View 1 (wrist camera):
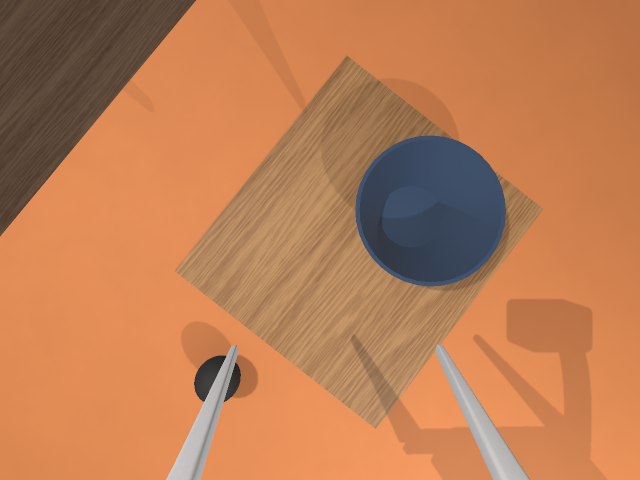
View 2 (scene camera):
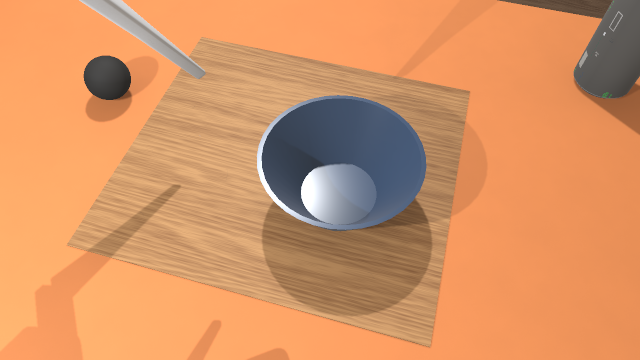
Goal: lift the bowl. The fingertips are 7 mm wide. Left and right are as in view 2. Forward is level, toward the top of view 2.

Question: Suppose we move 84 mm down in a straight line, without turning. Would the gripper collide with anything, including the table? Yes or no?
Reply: No
